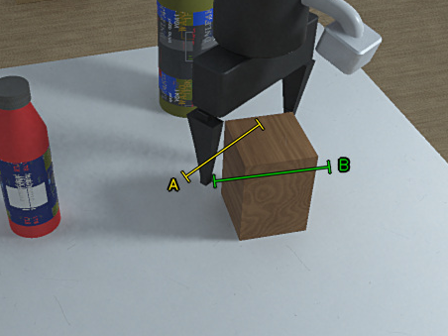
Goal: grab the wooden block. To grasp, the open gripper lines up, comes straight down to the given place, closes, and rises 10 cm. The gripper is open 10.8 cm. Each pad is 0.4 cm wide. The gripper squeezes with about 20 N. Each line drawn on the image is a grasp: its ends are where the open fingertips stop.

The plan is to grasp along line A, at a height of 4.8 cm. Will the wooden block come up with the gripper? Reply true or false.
false
